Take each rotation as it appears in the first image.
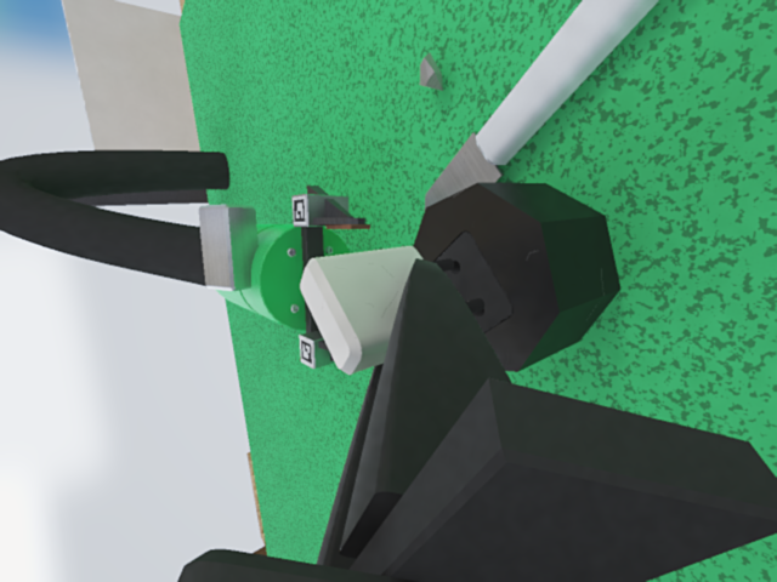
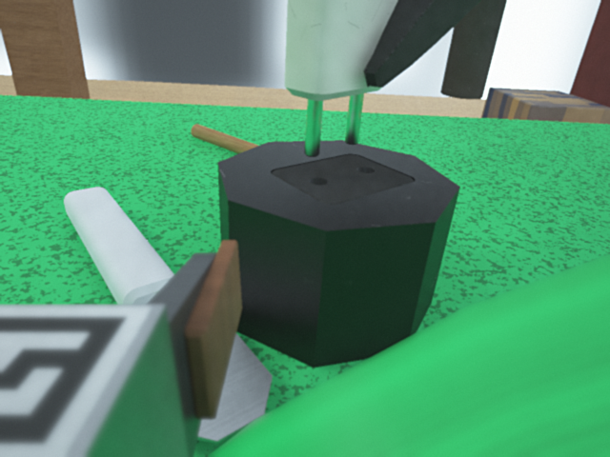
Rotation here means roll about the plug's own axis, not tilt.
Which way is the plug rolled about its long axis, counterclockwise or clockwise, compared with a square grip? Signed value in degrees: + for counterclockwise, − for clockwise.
-10
